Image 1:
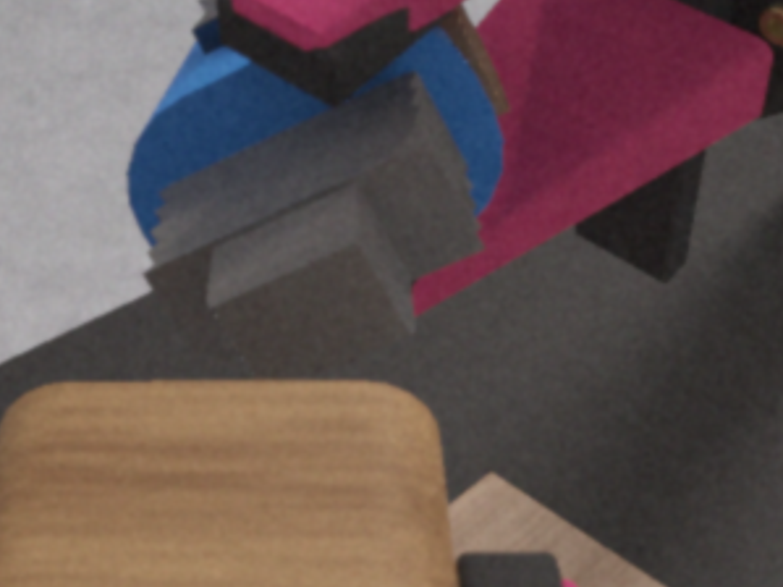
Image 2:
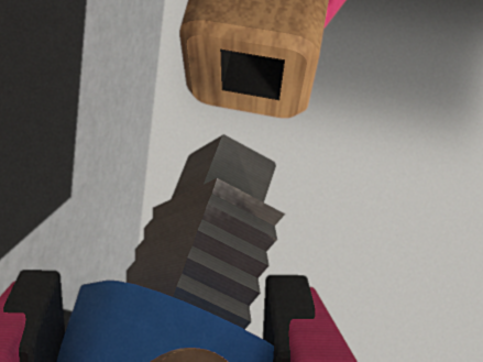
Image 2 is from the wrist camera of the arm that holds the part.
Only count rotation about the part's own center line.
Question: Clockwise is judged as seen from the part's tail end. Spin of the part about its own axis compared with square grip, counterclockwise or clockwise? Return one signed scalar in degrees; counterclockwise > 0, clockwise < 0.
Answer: -25
